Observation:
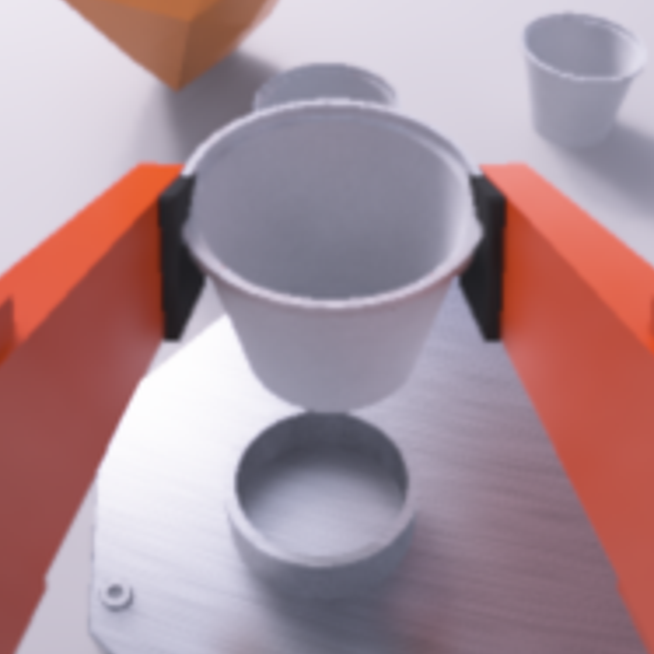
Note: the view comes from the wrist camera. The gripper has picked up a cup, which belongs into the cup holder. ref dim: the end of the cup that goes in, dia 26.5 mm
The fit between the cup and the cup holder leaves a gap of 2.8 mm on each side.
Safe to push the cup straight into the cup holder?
Yes. It's lined up and straight, so slide it straight in.
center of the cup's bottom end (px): [332, 342]
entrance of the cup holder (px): [321, 479]
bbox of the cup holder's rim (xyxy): [234, 410, 408, 555]
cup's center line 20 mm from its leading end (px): [332, 247]
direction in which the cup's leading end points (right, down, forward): [0.00, 0.81, 0.58]
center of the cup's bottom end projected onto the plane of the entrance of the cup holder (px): [332, 484]
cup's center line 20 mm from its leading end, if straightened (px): [332, 247]
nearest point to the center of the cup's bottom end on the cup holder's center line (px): [319, 336]
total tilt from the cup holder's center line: 0.0°
